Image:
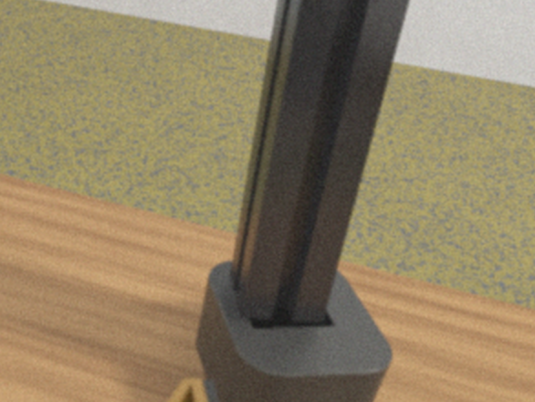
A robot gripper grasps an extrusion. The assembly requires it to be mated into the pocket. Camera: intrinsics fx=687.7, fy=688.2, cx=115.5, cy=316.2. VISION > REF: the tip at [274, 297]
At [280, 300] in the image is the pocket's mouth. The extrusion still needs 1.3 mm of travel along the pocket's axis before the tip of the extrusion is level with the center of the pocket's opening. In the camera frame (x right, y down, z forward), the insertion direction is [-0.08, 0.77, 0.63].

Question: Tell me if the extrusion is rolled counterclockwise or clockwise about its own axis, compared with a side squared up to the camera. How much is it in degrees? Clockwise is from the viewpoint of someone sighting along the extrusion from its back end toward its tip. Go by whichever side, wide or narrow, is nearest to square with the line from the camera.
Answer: Counterclockwise, 16°
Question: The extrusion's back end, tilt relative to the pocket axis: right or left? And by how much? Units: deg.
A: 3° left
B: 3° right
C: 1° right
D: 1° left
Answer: A
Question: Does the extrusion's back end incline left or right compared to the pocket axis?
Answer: Left
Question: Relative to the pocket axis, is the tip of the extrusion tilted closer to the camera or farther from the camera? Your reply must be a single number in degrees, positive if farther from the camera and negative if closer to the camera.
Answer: -5
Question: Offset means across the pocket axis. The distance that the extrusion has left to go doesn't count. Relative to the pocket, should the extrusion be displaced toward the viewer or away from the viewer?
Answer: Away from the viewer
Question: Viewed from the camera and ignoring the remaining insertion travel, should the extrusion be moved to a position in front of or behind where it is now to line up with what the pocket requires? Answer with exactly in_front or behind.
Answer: behind
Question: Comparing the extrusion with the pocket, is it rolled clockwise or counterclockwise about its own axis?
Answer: Clockwise
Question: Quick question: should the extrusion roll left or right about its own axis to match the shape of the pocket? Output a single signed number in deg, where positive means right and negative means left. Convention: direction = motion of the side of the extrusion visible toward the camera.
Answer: 9
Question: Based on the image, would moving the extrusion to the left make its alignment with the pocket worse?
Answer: Yes
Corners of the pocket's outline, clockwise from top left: [229, 276], [305, 275], [336, 326], [252, 329]
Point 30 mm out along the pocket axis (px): [310, 196]
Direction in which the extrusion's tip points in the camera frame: [-0.06, 0.83, 0.55]
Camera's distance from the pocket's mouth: 17.9 cm
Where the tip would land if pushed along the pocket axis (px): [272, 301]
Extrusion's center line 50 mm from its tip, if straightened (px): [327, 105]
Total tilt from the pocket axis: 6°
